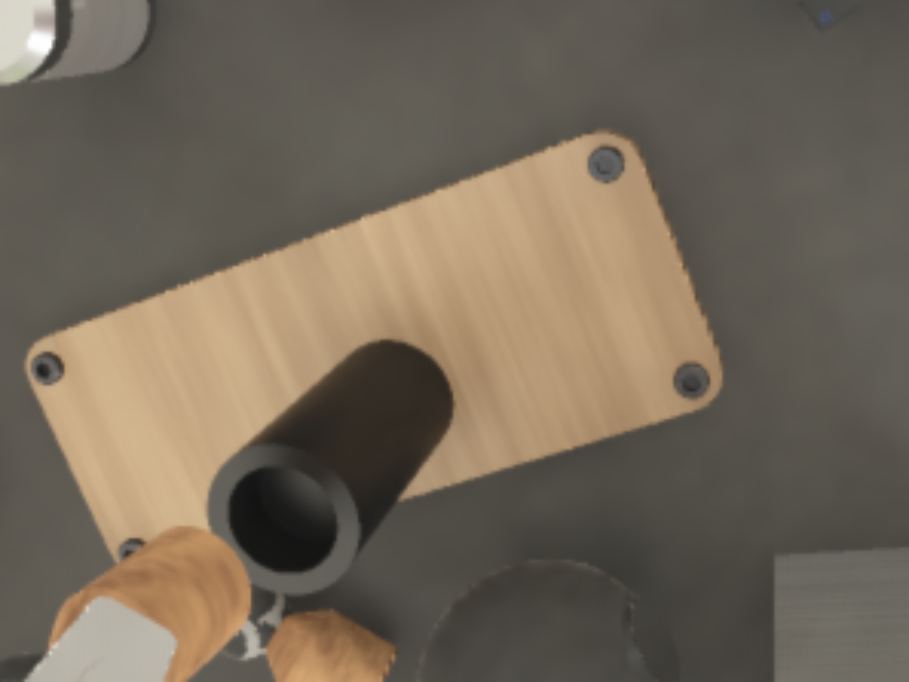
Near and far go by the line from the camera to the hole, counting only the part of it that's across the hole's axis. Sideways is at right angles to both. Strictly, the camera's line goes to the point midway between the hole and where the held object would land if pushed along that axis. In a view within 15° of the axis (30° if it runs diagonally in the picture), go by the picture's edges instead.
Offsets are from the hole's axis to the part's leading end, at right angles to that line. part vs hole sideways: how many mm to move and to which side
2.3 mm, right
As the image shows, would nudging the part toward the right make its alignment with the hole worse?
No
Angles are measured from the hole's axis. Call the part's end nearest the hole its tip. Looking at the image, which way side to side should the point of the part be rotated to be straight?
Left
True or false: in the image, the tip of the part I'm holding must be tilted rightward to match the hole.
False
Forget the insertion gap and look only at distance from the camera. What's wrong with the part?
Too far from the camera.
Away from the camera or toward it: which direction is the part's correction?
Toward the camera.
